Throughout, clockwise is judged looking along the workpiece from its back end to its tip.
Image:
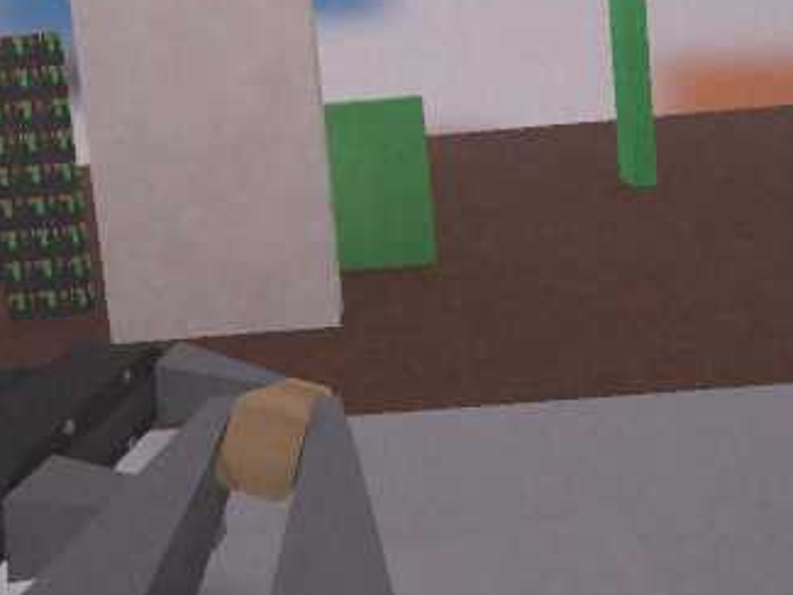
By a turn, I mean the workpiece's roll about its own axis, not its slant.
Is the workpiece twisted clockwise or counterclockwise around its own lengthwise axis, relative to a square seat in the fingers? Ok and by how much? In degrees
clockwise, 12°

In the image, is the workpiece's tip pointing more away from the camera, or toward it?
away

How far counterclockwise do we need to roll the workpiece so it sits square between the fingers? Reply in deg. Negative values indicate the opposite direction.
12
